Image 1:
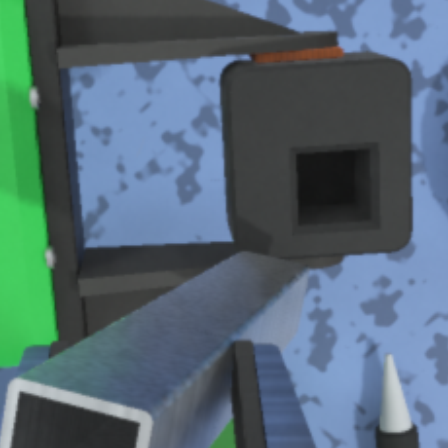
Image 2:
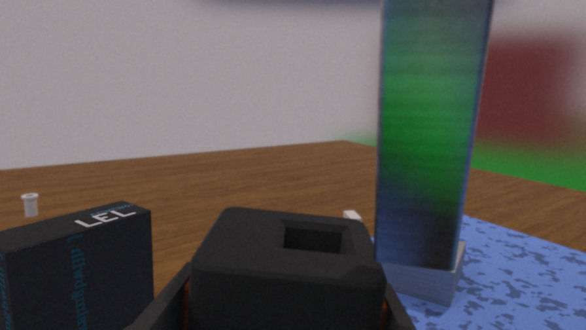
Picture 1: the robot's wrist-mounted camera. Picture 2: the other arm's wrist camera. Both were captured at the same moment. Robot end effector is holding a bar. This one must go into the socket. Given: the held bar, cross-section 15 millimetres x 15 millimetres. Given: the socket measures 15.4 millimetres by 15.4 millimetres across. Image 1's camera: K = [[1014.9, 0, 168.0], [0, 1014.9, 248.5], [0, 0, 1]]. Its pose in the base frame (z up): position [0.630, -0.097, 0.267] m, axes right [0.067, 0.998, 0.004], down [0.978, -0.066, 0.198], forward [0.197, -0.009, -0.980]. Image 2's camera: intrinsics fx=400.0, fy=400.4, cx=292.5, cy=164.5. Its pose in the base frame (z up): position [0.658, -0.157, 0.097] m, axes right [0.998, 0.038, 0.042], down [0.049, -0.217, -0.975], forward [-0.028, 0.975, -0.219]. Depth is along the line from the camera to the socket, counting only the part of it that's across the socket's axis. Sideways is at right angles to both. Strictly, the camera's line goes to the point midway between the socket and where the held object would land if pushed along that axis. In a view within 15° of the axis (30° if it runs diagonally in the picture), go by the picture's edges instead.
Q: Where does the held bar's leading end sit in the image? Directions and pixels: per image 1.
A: [267, 293]
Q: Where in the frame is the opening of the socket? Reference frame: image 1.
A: [335, 189]
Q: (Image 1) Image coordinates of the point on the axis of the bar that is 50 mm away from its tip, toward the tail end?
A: [213, 340]
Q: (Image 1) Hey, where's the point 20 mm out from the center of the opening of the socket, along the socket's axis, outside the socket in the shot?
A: [352, 209]
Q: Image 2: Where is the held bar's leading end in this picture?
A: [413, 241]
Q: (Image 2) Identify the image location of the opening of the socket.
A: [314, 235]
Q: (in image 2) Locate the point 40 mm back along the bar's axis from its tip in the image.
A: [430, 41]
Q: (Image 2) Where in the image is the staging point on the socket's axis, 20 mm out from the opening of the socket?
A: [324, 156]
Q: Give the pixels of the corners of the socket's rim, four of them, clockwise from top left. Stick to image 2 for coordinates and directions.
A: [285, 221], [343, 227], [348, 252], [282, 245]
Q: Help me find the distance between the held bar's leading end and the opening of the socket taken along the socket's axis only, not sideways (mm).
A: 7 mm
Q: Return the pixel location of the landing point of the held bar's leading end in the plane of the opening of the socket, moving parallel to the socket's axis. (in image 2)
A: [407, 274]
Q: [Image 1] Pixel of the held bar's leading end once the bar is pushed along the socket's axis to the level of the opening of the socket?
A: [264, 283]
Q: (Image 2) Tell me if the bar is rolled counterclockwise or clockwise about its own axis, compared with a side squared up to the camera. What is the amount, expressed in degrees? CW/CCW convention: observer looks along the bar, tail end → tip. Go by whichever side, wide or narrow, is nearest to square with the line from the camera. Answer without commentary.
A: counterclockwise, 2°
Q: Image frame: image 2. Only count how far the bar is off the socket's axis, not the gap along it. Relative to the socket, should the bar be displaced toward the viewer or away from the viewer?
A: Away from the viewer
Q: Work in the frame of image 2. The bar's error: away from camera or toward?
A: Toward the camera.
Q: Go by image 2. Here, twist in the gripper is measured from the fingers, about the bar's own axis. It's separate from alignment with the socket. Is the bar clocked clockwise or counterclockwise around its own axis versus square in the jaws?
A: clockwise
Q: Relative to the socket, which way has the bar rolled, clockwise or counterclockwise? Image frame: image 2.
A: clockwise
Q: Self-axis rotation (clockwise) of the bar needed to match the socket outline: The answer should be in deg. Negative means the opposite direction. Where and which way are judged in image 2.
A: -13
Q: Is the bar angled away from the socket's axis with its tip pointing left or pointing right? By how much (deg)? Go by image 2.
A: right, 6°
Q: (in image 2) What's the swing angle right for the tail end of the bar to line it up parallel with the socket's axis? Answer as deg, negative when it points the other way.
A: 6
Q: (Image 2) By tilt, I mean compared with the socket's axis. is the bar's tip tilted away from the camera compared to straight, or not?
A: yes
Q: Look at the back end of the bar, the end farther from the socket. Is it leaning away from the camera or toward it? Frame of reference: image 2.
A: Toward it
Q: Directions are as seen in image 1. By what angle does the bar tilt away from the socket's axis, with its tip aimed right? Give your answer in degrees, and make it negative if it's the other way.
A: 10
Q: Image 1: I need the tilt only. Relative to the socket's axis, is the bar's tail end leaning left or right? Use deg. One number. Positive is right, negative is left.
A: -10
